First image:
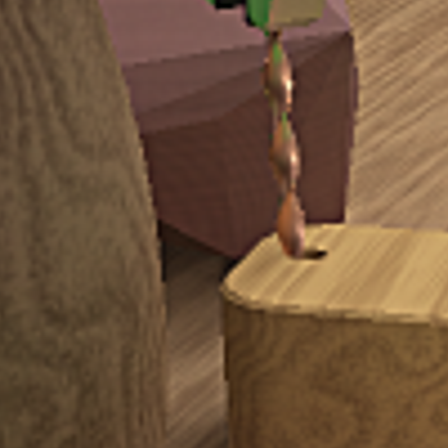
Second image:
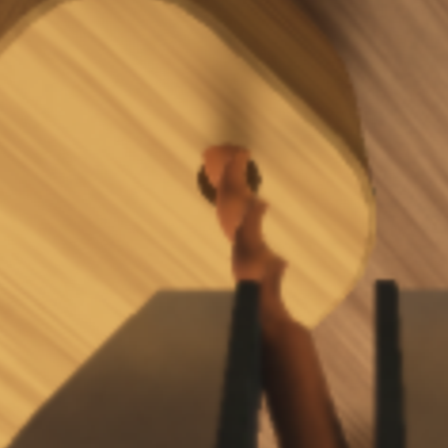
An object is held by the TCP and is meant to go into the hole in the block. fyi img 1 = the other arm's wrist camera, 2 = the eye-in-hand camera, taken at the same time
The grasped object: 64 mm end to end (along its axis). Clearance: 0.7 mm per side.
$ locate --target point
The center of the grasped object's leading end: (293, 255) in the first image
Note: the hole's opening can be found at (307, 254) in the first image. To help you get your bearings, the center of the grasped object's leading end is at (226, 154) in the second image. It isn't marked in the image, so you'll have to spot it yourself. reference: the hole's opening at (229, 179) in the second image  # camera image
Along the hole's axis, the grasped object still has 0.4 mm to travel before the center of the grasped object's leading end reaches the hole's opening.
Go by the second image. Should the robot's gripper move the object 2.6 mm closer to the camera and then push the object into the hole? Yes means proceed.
No. That move goes the wrong way. Tilt the object's rear end 6 degrees left, pivoting on its leading end. Shift the object 2.6 mm farther from the camera. Then push it straight in.
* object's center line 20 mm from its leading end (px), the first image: (281, 123)
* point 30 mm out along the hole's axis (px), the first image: (301, 58)
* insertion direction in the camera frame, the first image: [0.01, 0.90, 0.45]
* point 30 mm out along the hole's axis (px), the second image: (231, 342)
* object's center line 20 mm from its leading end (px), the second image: (255, 252)
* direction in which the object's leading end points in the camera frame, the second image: [-0.16, -0.47, 0.87]
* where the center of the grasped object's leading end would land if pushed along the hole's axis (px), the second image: (226, 152)
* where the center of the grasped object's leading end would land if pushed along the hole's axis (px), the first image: (293, 258)
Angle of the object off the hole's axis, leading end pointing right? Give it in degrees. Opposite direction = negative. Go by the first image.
3
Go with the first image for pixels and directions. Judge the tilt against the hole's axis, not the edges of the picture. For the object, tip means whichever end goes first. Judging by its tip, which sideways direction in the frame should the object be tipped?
Left
